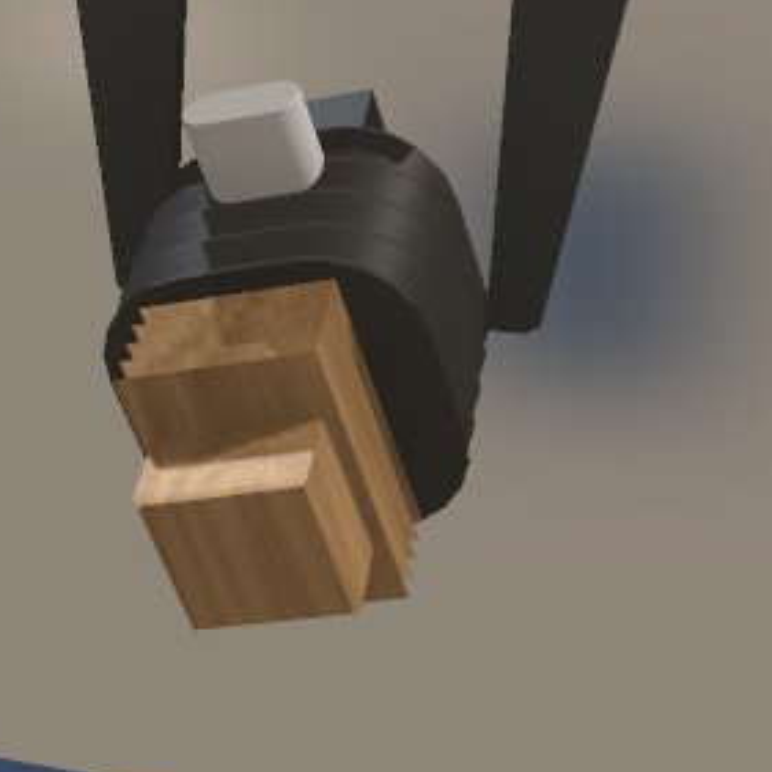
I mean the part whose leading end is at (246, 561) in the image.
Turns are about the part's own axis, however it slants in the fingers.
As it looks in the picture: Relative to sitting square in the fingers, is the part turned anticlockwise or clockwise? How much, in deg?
anticlockwise, 17.0°
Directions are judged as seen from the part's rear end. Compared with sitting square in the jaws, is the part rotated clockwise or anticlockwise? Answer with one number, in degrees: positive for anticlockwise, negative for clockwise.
-17.0
